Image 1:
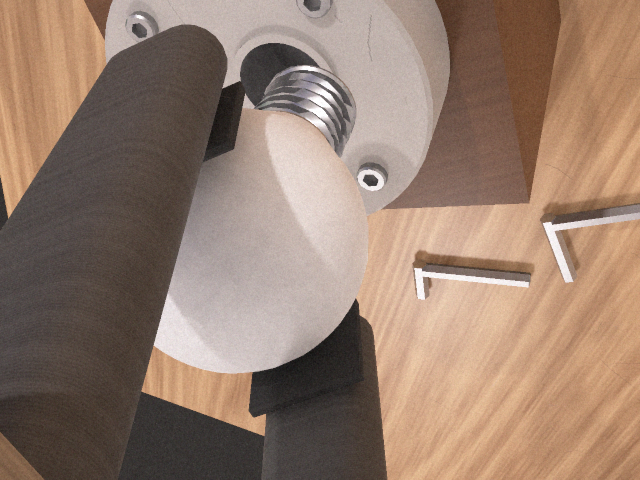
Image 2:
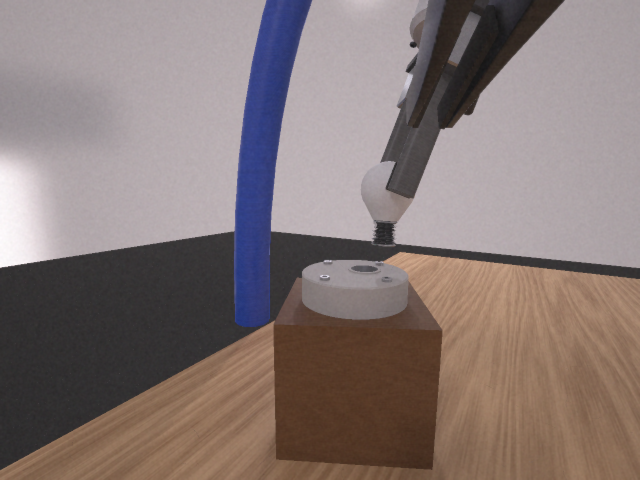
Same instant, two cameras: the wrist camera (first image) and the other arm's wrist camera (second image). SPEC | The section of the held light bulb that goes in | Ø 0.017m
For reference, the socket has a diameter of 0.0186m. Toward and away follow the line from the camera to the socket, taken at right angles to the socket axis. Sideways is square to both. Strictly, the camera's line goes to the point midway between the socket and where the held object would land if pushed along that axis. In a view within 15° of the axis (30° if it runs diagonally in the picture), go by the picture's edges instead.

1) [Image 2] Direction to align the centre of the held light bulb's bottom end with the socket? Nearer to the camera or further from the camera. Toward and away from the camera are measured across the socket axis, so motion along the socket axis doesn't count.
Nearer

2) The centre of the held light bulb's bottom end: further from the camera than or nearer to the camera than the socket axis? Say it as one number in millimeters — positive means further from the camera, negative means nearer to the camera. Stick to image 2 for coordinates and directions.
+5.3

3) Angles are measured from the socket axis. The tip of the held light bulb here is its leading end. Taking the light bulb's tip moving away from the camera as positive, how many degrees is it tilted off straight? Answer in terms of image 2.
-5°

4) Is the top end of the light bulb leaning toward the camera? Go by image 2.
No

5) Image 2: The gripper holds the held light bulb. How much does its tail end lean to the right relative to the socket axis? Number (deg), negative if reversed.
+3
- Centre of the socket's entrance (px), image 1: (283, 84)
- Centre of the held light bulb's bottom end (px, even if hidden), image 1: (312, 106)
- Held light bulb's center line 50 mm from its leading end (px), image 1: (207, 294)
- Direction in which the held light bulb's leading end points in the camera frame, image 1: [0.26, -0.61, 0.75]
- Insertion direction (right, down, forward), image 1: [0.29, -0.68, 0.68]
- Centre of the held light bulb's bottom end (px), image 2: (383, 245)
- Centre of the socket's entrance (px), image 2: (364, 268)
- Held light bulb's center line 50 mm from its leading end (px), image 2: (389, 172)
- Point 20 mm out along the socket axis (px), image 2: (365, 240)
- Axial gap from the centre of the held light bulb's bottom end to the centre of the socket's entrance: 15.9 mm
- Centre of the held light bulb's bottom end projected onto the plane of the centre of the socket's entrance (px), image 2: (382, 267)
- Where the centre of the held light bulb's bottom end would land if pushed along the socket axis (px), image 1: (336, 59)

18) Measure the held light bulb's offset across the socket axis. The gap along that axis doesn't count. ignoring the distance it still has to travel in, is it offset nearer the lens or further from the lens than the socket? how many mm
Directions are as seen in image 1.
nearer the lens, 11.7 mm
